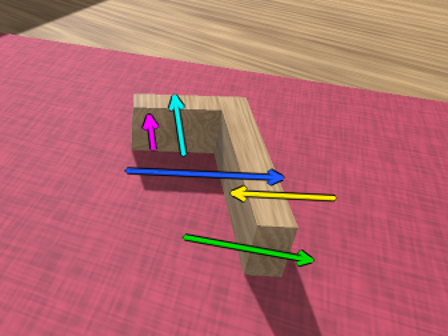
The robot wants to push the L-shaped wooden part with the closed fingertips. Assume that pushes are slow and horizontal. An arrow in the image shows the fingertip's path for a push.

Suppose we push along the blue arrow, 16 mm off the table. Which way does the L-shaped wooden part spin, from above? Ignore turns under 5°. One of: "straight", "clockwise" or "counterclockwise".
counterclockwise
